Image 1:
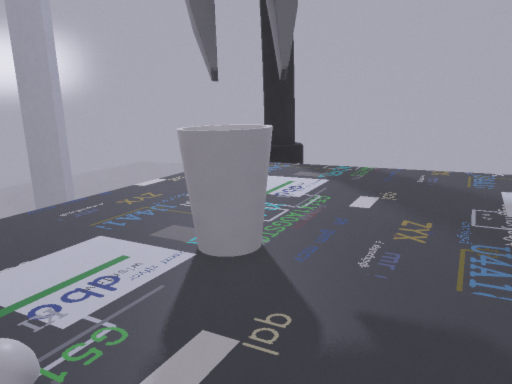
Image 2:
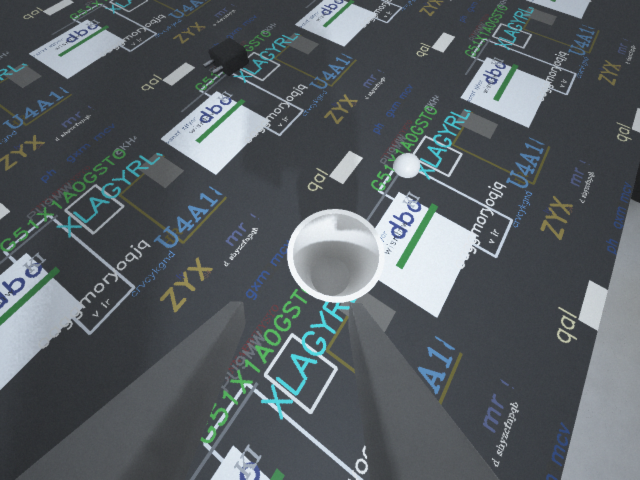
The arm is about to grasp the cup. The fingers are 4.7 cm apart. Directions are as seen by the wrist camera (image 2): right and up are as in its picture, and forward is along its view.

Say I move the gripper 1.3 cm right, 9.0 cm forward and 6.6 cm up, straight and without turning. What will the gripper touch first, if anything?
The cup

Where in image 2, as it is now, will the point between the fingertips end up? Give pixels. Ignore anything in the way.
(322, 200)
